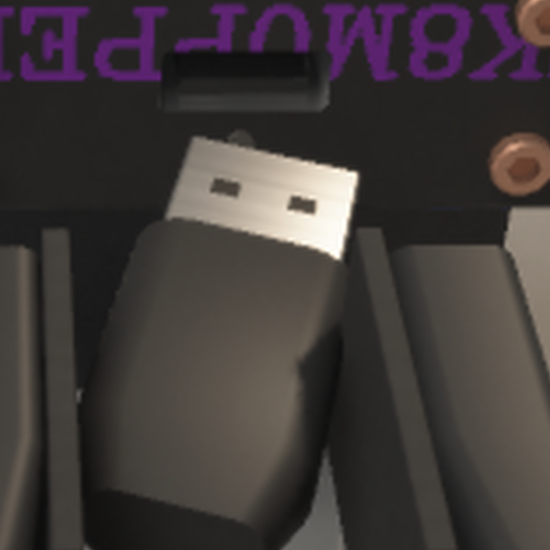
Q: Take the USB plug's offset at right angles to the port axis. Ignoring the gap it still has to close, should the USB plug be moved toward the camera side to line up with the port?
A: Yes
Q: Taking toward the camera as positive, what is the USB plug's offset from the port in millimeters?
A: -2 mm
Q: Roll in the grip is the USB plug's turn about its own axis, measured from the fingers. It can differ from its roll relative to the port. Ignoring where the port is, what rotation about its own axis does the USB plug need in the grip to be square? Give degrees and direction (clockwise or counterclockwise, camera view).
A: 6° counterclockwise
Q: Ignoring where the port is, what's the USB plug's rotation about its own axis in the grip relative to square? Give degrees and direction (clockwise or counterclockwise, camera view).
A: 6° clockwise
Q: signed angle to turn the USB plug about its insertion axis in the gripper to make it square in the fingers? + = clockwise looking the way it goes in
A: -6°
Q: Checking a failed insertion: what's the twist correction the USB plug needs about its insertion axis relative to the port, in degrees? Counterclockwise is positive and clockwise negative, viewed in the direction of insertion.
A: 6°
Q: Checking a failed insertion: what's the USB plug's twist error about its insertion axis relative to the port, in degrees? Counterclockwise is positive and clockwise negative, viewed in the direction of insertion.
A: -6°
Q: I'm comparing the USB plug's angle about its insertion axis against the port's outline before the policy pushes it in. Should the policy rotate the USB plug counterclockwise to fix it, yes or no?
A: Yes.
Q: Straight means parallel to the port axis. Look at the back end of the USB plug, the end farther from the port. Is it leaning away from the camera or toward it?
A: Toward it
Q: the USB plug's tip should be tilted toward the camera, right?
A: yes
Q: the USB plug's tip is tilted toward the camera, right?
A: no
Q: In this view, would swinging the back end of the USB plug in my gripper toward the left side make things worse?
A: Yes
